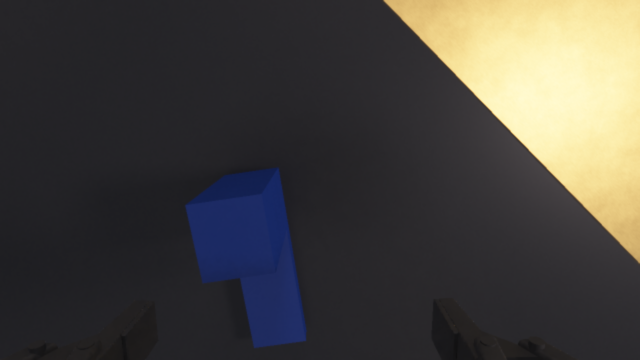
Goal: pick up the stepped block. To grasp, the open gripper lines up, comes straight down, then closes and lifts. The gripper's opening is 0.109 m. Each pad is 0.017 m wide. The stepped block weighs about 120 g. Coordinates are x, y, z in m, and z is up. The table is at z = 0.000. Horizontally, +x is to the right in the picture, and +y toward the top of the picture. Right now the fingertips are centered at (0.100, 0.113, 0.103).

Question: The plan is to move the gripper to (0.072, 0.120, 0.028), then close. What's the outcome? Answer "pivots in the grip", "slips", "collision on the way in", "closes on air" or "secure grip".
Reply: secure grip

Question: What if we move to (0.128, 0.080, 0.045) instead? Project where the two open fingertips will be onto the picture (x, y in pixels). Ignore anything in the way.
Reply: (253, 317) and (448, 316)

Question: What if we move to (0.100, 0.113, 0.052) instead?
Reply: (196, 267) and (404, 266)

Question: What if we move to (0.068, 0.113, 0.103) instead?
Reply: (76, 320) and (351, 318)

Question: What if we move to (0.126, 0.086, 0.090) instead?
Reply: (232, 358) and (477, 356)
